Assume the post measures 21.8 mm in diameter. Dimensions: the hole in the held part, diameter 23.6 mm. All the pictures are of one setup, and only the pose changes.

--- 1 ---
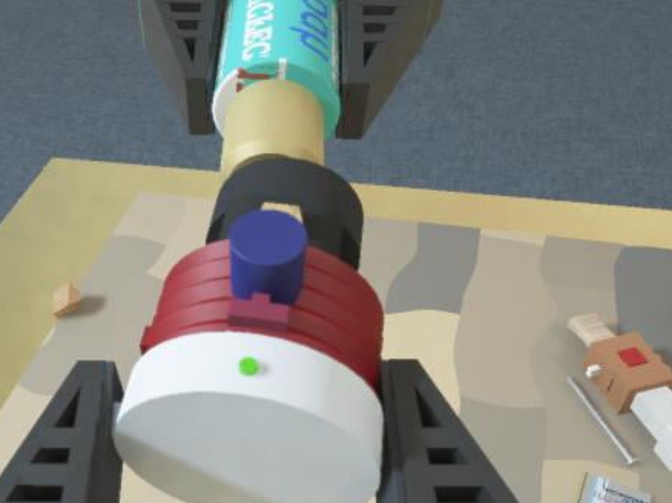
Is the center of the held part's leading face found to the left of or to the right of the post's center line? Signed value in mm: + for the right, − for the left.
4
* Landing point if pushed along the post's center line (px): (290,176)

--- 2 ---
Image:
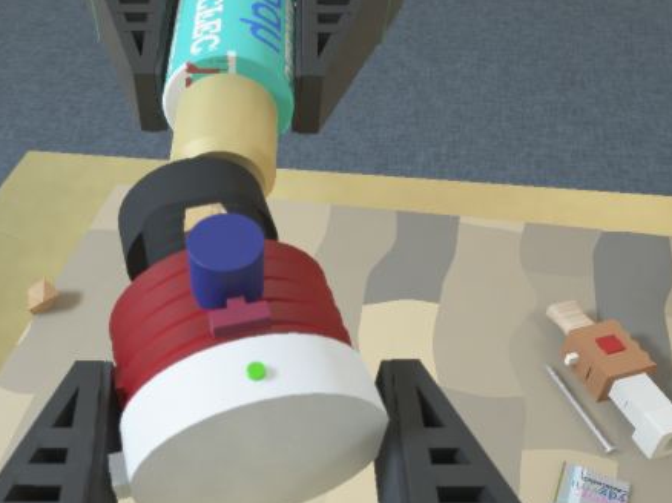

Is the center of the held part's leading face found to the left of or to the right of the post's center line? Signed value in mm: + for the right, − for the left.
-5
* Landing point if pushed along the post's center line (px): (194,183)

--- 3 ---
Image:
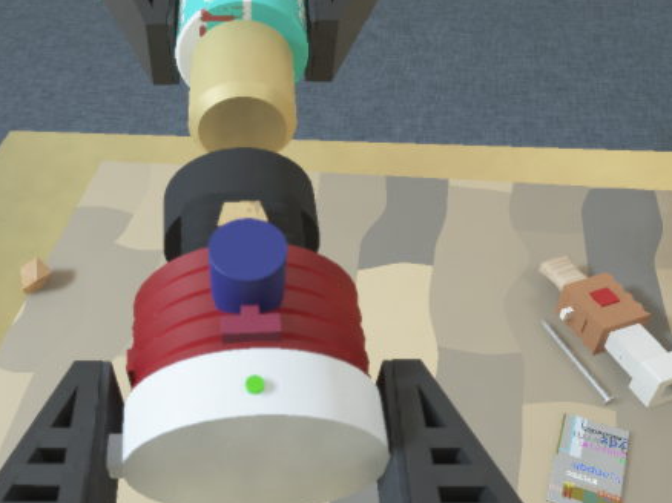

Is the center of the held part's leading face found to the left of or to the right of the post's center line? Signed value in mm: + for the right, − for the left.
-1
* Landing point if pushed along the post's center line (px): (238,147)

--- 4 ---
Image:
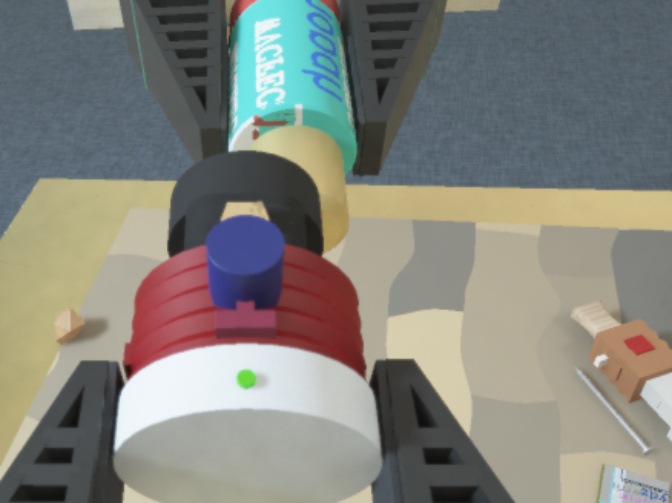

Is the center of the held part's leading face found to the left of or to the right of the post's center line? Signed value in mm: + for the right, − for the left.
-10
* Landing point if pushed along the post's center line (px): (244,200)

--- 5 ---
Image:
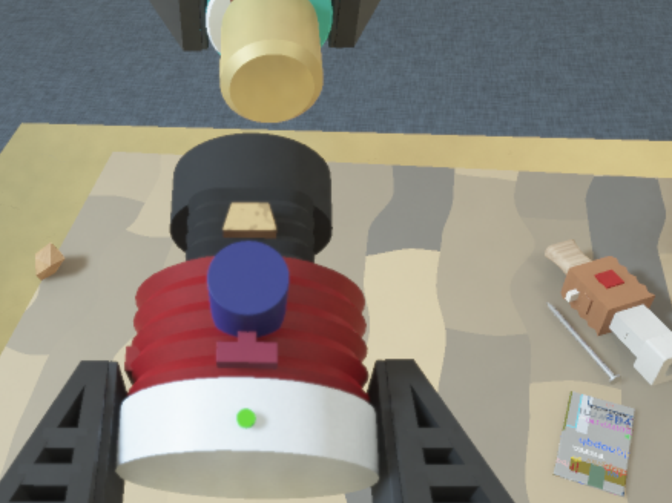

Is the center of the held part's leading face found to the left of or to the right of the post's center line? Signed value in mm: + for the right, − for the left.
-4
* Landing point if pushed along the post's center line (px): (250,77)

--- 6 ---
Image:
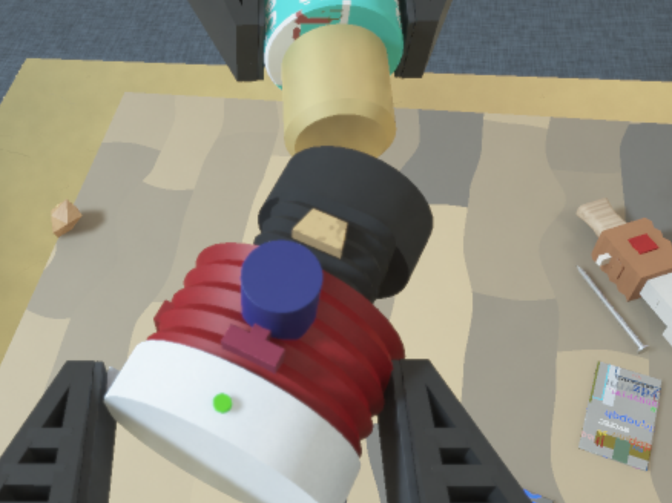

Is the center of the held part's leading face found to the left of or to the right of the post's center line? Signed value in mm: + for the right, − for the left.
2
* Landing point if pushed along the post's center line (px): (350,134)

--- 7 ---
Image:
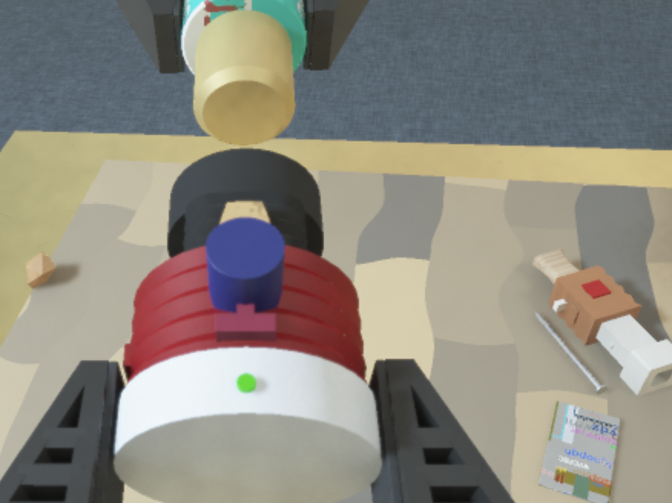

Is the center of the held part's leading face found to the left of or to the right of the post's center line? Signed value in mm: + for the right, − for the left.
0
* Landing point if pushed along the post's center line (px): (244,114)

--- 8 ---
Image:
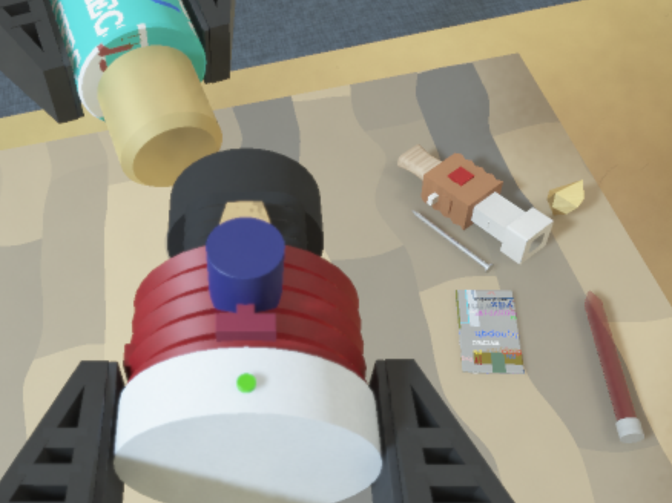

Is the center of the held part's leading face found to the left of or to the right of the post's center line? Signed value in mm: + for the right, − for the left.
9
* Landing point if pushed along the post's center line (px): (218,142)
